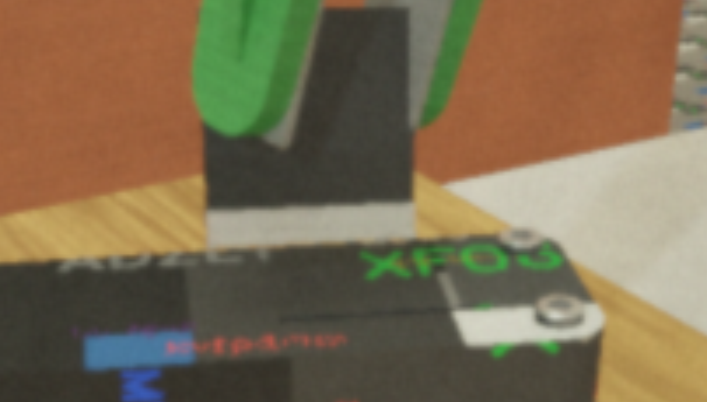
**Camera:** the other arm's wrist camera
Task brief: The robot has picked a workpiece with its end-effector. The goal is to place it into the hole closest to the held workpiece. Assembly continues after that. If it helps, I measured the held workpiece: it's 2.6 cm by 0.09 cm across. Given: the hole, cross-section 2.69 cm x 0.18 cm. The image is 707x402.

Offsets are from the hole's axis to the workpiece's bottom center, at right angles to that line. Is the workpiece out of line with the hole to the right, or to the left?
left

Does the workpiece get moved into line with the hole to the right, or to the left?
right

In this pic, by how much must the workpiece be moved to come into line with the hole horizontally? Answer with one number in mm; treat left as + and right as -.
-9 mm

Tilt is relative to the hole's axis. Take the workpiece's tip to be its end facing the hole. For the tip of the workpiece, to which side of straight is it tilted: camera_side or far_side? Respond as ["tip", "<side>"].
["tip", "camera_side"]

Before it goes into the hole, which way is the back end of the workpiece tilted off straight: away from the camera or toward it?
The back end is tilted 18.5° away from the camera.

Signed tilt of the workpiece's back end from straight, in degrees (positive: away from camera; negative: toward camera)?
+18.5°
